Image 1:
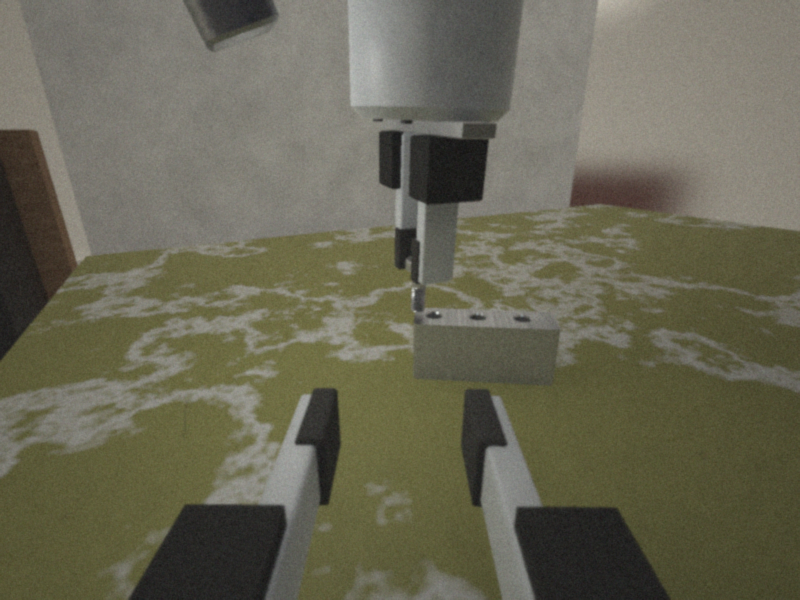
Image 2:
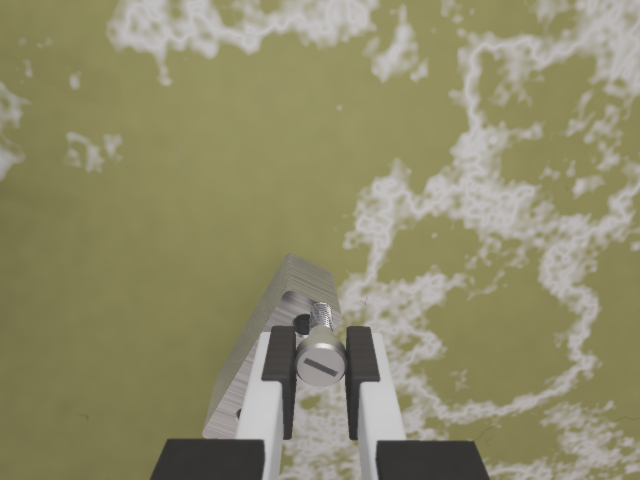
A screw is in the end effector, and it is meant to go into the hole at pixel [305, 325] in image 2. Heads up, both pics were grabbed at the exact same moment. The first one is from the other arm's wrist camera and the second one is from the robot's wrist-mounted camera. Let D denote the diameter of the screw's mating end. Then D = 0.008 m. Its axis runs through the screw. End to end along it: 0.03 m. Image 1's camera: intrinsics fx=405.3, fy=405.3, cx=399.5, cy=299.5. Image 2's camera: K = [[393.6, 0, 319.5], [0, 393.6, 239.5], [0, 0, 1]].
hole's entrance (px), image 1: [434, 315]
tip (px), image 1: [417, 309]
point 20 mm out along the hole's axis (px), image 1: [435, 281]
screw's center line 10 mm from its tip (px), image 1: [418, 293]
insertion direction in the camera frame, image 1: [0.01, 0.93, 0.36]
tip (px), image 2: [321, 311]
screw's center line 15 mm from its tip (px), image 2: [321, 336]
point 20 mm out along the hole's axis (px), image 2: [307, 361]
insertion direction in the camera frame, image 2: [-0.07, -0.36, 0.93]
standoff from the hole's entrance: 2.5 mm
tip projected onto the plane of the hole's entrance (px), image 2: [320, 307]
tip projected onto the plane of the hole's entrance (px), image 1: [417, 313]

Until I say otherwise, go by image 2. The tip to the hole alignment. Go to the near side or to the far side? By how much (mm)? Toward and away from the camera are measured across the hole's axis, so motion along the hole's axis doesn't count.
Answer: 7.0 mm to the far side

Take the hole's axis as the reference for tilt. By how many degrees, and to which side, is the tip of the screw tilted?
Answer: 4° to the right

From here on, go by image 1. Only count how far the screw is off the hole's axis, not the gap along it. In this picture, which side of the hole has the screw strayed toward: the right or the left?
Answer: It has strayed toward the left.

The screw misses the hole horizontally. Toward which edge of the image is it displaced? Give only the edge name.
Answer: left
